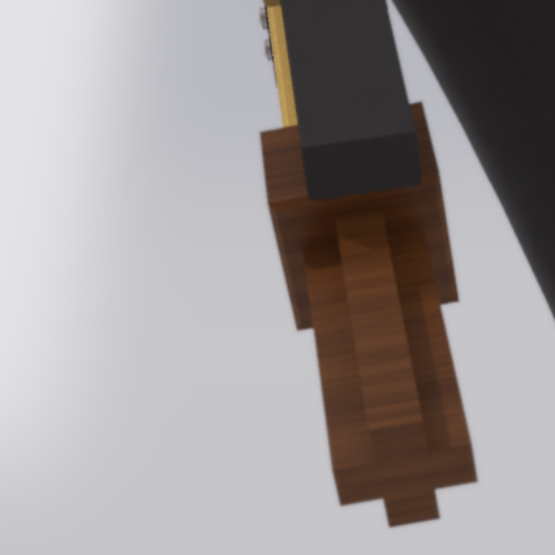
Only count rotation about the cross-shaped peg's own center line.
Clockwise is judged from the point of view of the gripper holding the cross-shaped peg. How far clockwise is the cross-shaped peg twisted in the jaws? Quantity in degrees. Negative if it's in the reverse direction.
+3
